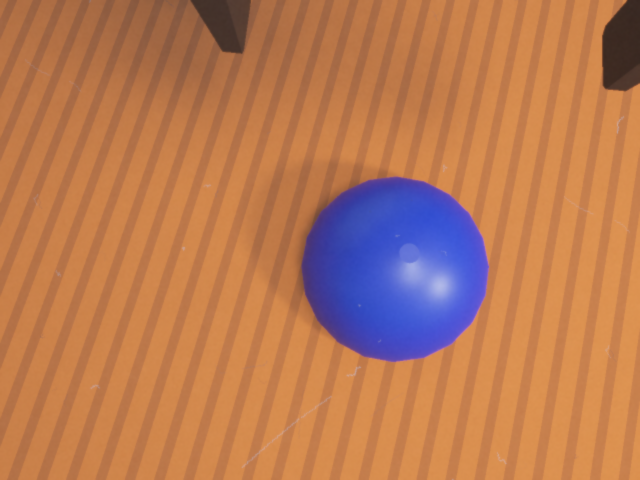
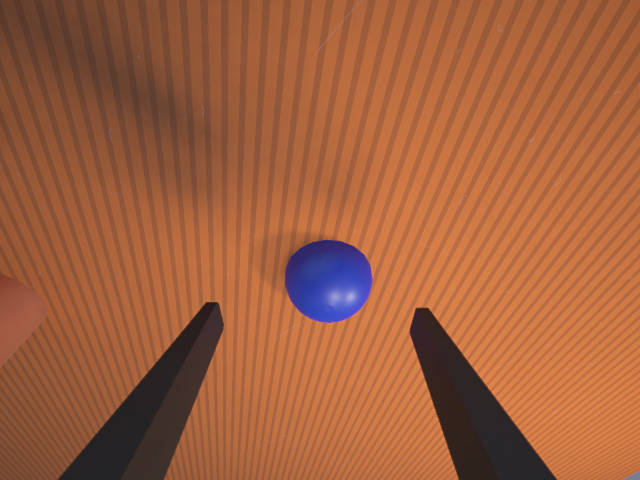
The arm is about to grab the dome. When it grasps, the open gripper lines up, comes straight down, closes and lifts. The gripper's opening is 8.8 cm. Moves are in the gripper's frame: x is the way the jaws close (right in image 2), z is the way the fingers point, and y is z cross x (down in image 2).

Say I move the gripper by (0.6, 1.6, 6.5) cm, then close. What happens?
It slips out as the fingers close.

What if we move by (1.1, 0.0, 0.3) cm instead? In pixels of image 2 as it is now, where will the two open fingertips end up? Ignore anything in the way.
(247, 310) and (434, 314)

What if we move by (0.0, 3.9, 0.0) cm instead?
(233, 366) and (397, 370)

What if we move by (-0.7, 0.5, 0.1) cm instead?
(208, 320) and (393, 324)

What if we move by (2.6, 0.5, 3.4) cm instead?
(287, 278) and (437, 282)
